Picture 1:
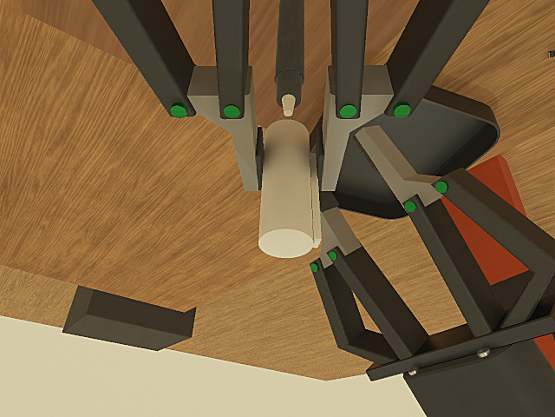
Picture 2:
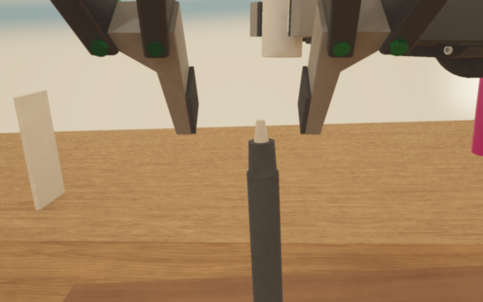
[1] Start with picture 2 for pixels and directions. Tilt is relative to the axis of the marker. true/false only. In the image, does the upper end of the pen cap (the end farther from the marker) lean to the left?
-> false
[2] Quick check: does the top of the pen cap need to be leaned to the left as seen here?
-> Yes.
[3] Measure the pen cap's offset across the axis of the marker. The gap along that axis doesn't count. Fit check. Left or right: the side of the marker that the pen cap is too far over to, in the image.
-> Right
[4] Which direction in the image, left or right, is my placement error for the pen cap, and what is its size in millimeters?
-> Right, 9.9 mm
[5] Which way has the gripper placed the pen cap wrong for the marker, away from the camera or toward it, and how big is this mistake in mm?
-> Away from the camera, 7.4 mm.
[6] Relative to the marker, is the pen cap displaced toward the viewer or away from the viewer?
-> Away from the viewer
